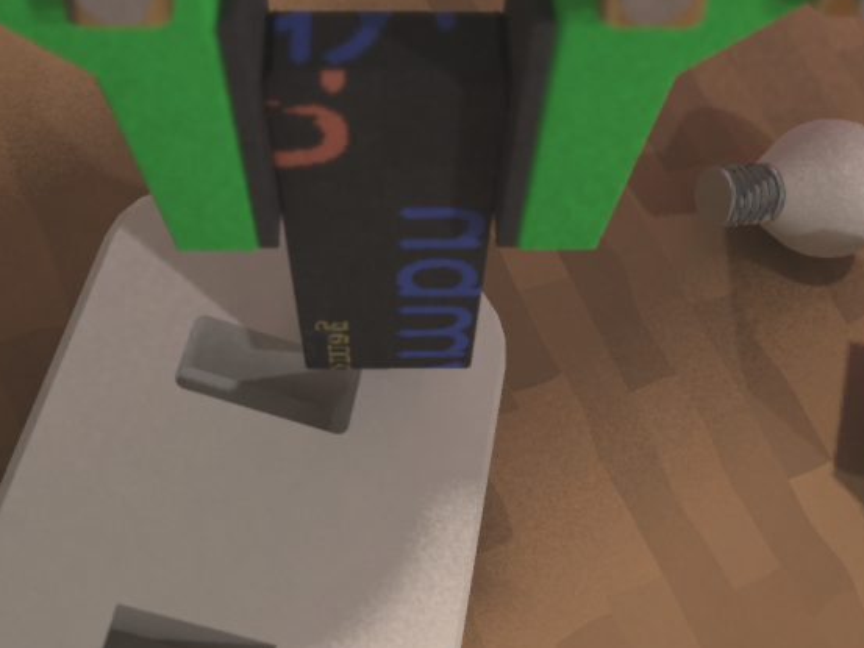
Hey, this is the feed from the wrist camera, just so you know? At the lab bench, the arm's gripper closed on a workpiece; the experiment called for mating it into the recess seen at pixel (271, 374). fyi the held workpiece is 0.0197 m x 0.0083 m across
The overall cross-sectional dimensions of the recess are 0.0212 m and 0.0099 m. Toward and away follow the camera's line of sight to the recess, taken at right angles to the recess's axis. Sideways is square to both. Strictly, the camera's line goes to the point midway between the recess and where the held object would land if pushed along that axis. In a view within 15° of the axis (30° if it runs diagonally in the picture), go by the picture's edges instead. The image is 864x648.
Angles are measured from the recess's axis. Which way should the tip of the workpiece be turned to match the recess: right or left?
Left

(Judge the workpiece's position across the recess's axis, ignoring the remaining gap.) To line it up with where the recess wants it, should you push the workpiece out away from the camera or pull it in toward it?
Pull in

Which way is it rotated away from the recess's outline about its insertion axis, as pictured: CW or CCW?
CCW

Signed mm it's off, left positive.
-10.3 mm

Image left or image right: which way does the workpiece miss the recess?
Image right

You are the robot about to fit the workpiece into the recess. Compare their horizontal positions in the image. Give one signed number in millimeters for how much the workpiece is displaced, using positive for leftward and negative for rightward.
-10.3 mm
